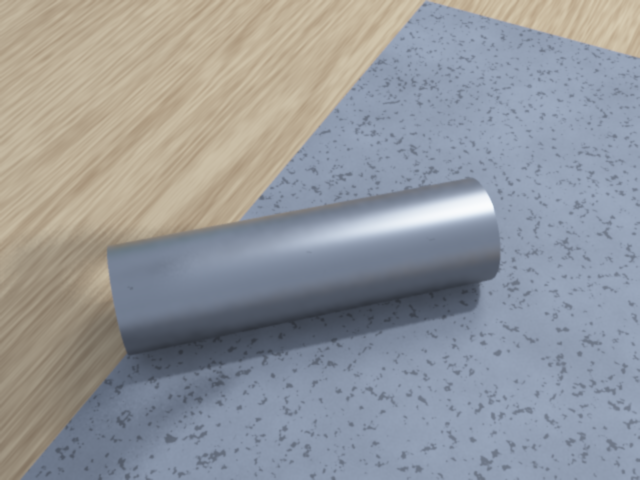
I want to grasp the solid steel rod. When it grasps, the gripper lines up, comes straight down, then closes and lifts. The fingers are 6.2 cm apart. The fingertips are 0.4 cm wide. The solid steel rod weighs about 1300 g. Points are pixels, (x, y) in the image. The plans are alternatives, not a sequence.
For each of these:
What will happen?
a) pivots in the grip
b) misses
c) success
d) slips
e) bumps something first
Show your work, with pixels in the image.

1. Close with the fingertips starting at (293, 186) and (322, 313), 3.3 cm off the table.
Way in: clear.
The fingers overlap it by 0.8 cm from their tips.
They meet a corner or a slope.
That's too steep for friction to hold.
Answer: d

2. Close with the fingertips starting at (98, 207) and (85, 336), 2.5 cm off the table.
Way in: clear.
Between the pads: nothing. They close 0.5 cm to the side of it.
Answer: b

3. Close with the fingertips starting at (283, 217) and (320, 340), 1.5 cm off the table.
Way in: clear.
The fingers overlap it by 2.6 cm from their tips.
Width at the pads: 3.9 cm
Once gripped, the pads press on it head-on.
Weight: about 1300 g
Center of mass: (305, 263), 0.2 cm horizontally from the middle of where it's gripped
The pads can hold that.
Answer: c
